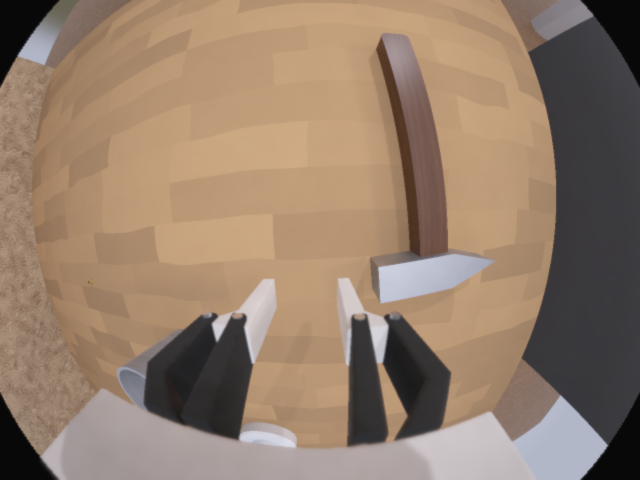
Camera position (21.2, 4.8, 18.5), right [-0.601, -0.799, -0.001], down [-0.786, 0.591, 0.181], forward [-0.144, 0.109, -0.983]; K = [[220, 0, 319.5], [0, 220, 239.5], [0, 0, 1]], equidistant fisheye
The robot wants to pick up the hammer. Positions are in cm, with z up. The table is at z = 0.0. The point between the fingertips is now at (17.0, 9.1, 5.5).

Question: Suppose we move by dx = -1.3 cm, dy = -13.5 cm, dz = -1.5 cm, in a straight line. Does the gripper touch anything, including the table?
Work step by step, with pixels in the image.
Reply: Path of the gripper's tip: (306, 293) to (460, 189)
Height above the table: 5.5 cm to 4.0 cm
Nothing is in the way.
Answer: No
